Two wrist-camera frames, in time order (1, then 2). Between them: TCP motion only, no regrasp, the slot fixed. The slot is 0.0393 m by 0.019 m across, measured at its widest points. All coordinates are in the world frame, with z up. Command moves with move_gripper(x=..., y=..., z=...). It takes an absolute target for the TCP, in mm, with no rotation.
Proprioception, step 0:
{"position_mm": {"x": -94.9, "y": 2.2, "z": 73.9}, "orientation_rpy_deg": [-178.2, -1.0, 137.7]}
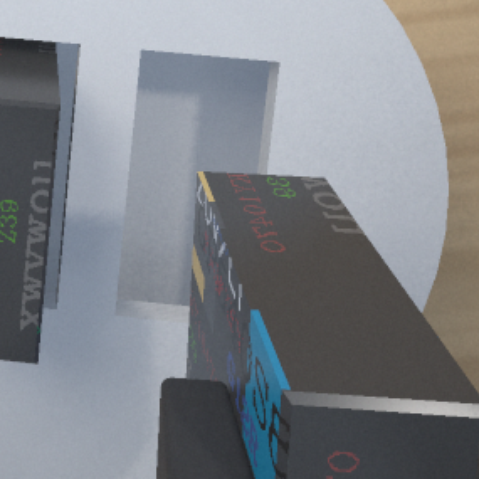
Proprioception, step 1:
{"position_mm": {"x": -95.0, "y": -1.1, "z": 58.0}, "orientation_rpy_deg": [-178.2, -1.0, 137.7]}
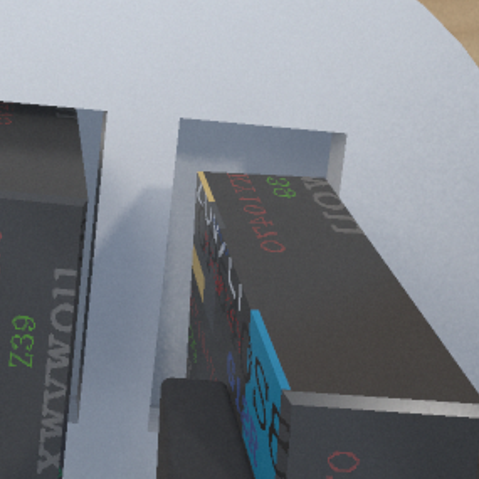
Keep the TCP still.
move_gripper(x=-95.0, y=-1.1, z=58.0)

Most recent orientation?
[-178.2, -1.0, 137.7]

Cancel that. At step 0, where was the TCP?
{"x": -94.9, "y": 2.2, "z": 73.9}

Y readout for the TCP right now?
-1.1
